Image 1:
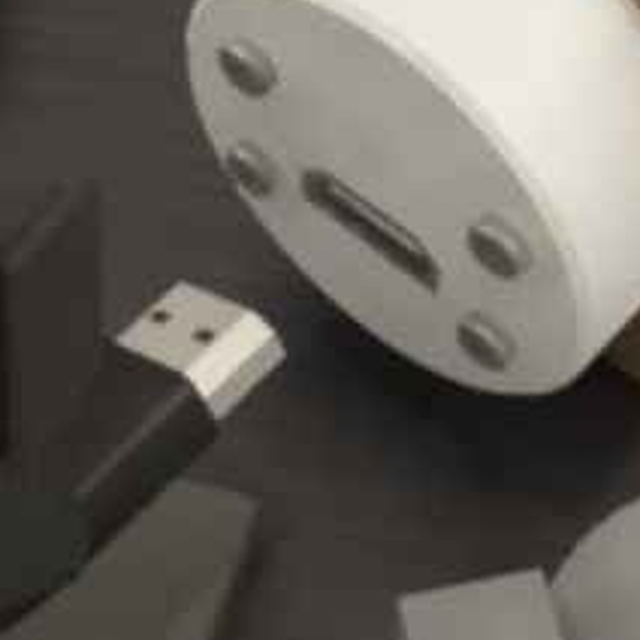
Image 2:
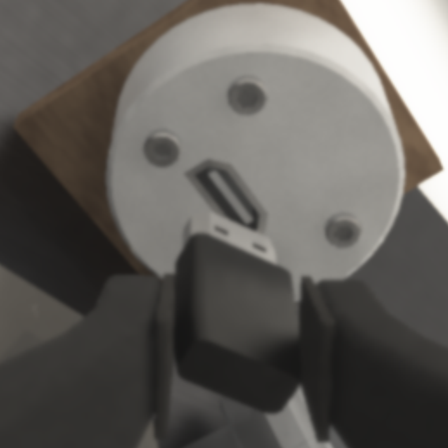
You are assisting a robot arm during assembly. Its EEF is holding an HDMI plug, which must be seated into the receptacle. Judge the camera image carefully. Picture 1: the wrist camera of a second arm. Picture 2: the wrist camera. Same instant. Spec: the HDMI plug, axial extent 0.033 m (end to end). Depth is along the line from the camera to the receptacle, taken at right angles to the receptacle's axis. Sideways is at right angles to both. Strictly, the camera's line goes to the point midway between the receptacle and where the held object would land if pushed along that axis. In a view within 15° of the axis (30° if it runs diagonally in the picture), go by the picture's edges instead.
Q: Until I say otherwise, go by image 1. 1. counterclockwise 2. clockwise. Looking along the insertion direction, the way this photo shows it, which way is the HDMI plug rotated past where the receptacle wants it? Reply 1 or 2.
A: 1
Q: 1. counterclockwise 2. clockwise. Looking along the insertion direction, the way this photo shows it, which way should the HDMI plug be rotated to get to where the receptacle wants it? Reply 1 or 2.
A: 2
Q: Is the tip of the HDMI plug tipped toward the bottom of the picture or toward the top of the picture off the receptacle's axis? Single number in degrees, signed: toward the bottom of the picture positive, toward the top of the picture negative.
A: 0.1
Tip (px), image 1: x=226, y=313
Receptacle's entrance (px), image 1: x=370, y=224
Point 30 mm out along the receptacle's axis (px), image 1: x=138, y=446
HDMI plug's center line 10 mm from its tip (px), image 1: x=145, y=388
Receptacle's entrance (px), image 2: x=231, y=200
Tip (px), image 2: x=232, y=235
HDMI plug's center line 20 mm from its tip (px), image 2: x=235, y=314
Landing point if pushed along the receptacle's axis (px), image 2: x=230, y=182
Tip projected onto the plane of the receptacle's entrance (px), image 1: x=348, y=198
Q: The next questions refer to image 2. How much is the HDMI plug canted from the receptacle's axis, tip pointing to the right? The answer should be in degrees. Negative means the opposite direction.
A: -0.3
